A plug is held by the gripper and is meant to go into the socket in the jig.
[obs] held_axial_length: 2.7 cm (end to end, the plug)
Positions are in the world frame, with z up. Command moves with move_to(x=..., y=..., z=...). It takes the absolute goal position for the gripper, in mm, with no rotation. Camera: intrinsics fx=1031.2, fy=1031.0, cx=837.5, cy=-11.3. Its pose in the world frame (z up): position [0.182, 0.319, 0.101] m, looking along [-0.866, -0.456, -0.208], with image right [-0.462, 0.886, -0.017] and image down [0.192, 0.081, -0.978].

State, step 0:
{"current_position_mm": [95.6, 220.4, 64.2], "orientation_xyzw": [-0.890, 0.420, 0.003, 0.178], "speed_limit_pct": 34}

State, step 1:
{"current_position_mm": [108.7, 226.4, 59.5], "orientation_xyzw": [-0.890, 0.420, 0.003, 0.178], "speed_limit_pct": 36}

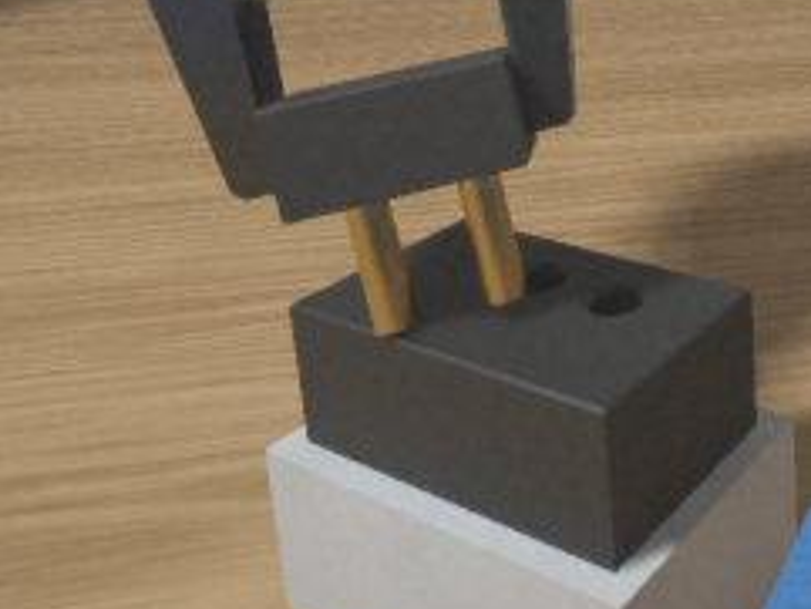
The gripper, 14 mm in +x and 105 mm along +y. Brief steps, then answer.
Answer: Now at [108.7, 226.4, 59.5]
Move by [14.0, 105.0, 0.0]
x: 108.7 + 14.0 = 122.7
y: 226.4 + 105.0 = 331.4
z: 59.5 + 0.0 = 59.5
So: move_to(x=122.7, y=331.4, z=59.5)

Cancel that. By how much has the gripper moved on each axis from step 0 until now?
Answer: [13.1, 6.0, -4.7]
